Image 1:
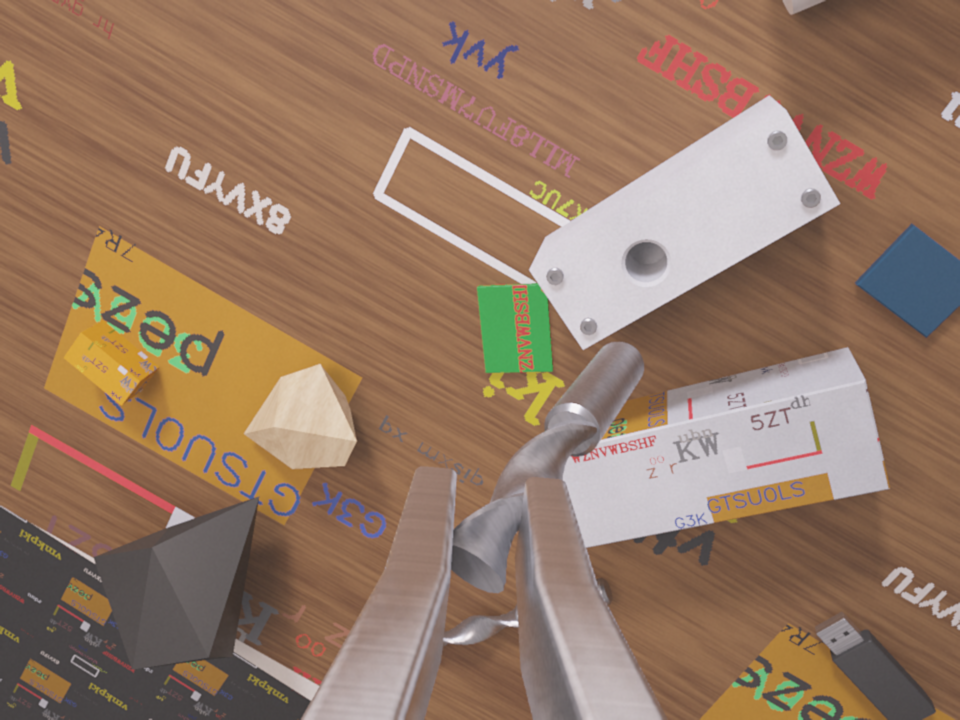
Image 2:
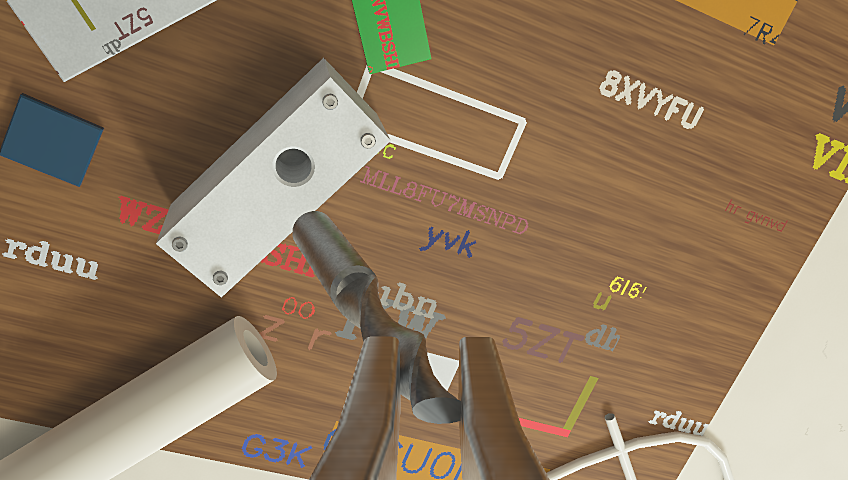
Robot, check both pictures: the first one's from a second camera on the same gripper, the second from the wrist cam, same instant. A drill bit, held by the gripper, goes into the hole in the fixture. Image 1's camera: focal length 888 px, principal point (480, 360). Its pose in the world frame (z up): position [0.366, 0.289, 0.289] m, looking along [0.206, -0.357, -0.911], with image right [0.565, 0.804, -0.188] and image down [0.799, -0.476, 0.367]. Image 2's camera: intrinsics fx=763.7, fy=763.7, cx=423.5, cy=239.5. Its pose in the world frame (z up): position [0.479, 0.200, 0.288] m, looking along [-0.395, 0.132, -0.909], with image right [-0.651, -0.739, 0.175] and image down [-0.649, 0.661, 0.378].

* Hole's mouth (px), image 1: (646, 263)
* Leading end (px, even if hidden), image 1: (621, 363)
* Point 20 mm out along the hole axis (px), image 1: (644, 283)
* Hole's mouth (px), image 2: (293, 166)
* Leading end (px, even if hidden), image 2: (312, 229)
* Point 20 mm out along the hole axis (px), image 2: (294, 185)
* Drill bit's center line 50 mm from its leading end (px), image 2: (374, 317)
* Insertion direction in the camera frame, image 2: [-0.17, -0.38, 0.91]
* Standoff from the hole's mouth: 68 mm
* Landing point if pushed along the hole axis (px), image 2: (303, 154)
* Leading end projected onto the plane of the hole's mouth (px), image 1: (631, 275)

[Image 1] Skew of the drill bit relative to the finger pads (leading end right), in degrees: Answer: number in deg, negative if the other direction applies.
+22

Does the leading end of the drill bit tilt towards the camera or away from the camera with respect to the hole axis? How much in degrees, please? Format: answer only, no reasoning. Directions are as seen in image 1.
Away, 1 degree

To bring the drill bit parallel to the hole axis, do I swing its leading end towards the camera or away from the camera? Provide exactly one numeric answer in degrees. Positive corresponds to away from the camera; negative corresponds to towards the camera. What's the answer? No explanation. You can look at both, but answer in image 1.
-1

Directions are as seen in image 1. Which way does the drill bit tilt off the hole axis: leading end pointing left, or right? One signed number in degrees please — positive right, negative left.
+12

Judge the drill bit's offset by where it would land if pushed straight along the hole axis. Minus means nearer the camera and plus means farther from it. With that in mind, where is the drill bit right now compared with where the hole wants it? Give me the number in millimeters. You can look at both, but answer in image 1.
+4 mm

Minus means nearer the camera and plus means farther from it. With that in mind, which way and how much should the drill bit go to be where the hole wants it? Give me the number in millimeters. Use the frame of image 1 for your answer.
-4 mm
